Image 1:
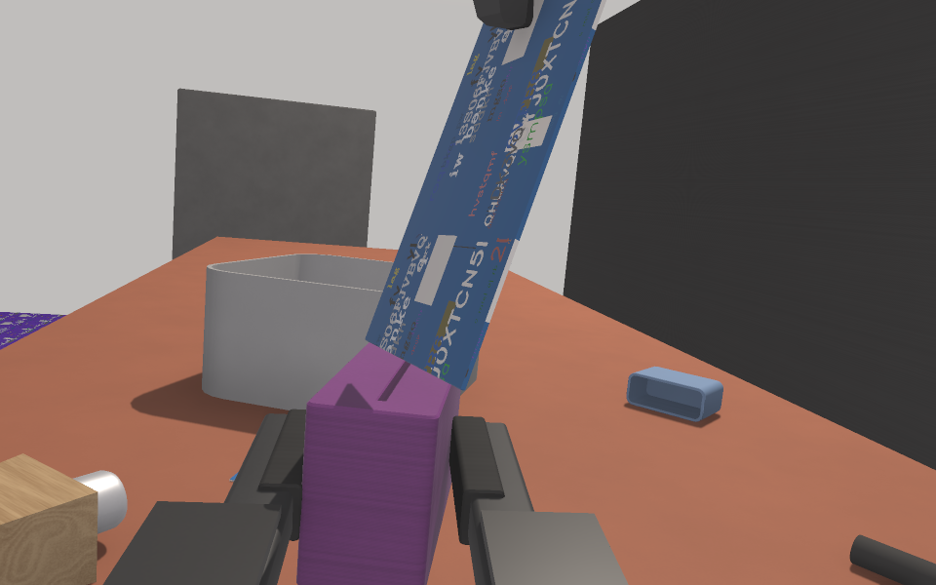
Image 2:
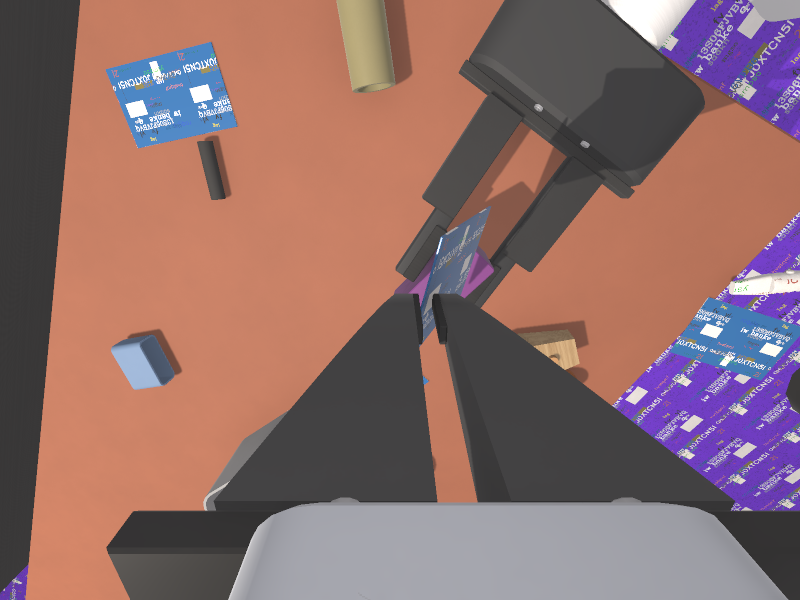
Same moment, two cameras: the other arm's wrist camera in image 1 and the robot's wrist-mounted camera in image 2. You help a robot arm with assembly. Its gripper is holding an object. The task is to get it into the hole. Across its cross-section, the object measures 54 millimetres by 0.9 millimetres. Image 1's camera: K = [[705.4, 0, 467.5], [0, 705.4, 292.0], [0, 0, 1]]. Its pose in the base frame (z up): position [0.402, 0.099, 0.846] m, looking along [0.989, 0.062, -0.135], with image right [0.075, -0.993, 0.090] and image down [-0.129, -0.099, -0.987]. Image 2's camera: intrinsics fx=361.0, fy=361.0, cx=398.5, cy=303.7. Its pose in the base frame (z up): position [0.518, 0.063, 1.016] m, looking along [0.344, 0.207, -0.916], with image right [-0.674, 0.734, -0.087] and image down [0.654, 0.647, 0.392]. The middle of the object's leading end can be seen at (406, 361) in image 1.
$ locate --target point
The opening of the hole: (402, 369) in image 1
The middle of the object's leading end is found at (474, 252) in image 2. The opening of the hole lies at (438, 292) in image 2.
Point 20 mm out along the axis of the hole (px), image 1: (408, 291)
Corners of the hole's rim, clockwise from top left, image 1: (414, 346), (421, 346), (386, 400), (377, 399)
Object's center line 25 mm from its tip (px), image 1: (448, 245)
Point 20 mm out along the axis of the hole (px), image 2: (438, 305)
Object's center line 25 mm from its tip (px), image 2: (463, 263)
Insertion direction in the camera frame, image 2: [0.08, -0.39, 0.92]
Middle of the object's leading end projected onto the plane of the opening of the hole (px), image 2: (472, 247)
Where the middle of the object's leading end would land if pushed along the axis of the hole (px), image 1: (402, 413)

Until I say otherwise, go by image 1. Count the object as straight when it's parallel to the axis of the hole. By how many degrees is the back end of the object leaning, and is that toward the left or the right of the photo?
16°, toward the right.

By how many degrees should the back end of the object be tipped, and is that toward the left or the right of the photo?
16°, toward the left.

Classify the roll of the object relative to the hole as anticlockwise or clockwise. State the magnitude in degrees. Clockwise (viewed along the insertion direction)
29 degrees anticlockwise

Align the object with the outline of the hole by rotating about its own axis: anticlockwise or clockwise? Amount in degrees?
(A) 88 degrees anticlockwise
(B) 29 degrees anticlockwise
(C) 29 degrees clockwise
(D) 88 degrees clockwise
C

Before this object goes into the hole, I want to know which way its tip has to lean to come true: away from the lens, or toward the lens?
Away from the lens

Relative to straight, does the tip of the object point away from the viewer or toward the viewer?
toward

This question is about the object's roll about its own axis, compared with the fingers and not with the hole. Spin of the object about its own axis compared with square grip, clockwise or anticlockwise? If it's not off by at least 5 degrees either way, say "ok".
Clockwise

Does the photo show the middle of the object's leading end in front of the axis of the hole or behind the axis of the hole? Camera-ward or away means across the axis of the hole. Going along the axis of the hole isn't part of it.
In front

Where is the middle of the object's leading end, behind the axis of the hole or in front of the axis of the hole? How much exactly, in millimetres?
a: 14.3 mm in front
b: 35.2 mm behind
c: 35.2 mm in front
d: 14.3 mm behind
c

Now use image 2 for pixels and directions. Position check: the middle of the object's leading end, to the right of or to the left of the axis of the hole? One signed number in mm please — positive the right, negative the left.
25.9

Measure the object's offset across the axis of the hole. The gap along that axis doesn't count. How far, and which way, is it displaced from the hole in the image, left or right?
25.9 mm right

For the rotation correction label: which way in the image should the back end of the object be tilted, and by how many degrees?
Right, 19°
